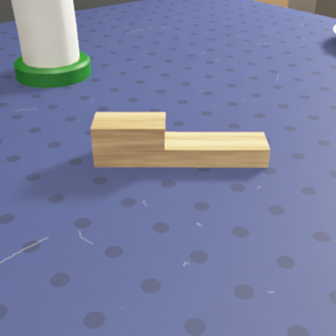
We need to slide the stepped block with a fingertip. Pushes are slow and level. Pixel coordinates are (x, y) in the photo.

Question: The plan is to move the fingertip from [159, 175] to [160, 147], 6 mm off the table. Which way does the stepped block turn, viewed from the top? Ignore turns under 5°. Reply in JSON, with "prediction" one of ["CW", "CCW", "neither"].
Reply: {"prediction": "CW"}
